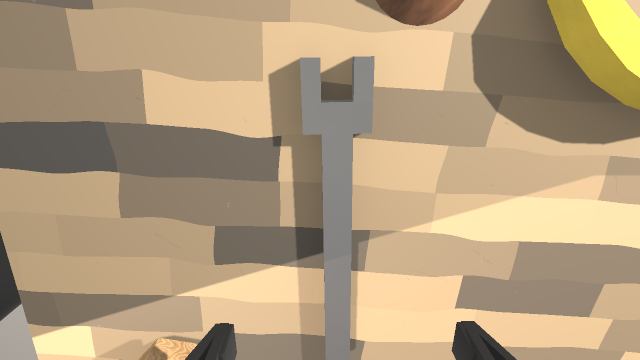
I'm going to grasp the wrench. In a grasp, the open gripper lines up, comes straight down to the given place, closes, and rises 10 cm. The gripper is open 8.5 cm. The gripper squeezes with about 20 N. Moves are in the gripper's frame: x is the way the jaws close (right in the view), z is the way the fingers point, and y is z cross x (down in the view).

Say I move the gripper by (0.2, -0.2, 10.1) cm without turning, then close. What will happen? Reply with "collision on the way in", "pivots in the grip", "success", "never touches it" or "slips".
success

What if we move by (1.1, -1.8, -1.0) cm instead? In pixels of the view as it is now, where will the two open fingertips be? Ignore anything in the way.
(256, 321) and (503, 319)

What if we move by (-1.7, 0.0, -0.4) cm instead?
(189, 345) and (413, 343)

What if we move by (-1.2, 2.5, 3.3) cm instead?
(230, 326) and (398, 324)
